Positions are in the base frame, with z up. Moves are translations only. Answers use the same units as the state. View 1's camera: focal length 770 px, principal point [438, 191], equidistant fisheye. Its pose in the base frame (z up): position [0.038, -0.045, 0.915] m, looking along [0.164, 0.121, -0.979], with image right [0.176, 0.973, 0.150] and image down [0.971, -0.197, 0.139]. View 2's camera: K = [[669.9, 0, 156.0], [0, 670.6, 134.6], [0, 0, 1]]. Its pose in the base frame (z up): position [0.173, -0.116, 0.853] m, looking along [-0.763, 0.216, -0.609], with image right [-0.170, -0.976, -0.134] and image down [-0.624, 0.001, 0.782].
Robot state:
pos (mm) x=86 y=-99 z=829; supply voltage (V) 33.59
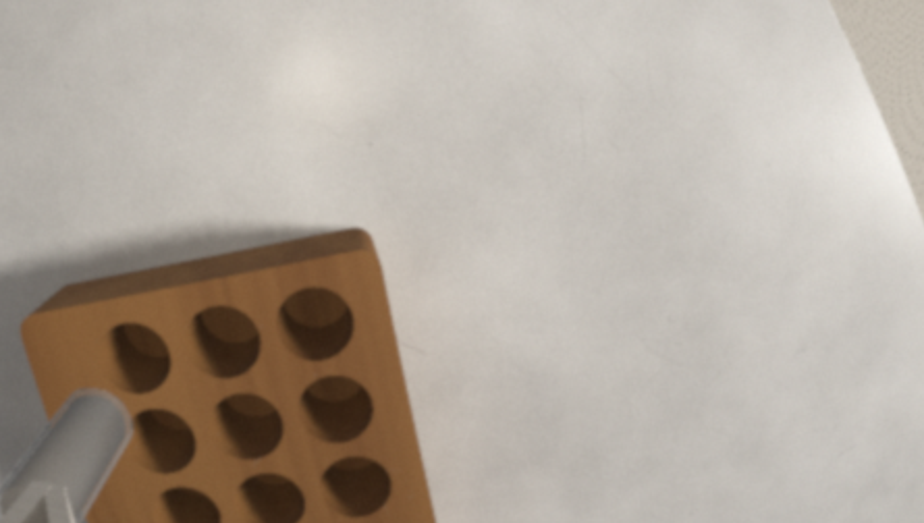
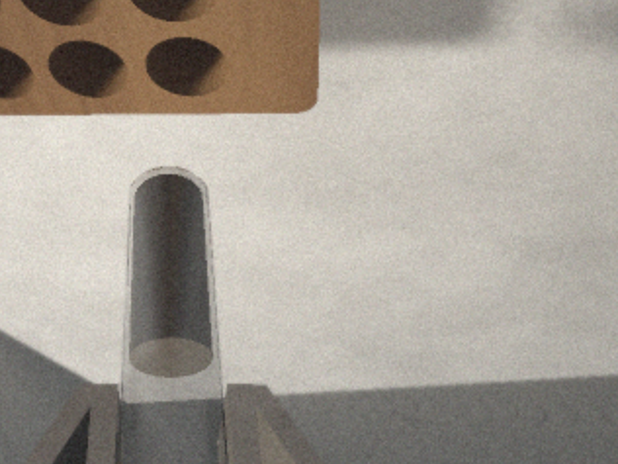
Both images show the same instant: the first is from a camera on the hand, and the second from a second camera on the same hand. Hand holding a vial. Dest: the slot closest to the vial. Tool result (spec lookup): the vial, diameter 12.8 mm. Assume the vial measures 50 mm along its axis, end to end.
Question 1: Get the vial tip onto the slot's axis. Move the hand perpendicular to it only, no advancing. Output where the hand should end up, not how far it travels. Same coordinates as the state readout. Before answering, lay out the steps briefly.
Now at x=86 y=-99 z=829
Move by x=-1 y=0 z=0
x: 86 - 1 = 85
y: -99 + 0 = -99
z: 829 + 0 = 829
Final answer: x=85 y=-99 z=829
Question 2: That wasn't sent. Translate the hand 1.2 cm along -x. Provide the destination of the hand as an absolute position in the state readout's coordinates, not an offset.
x=74 y=-99 z=829
